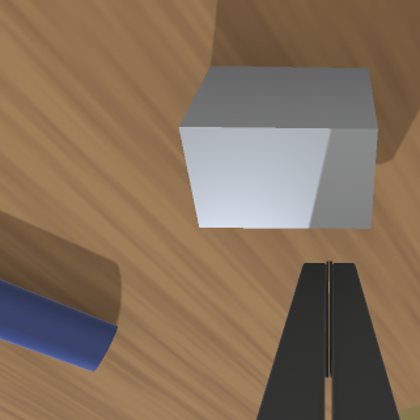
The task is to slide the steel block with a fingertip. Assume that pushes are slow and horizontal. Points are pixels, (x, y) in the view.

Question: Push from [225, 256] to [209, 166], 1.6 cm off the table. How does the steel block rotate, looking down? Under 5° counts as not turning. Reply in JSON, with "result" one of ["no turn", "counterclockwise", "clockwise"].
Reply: {"result": "clockwise"}
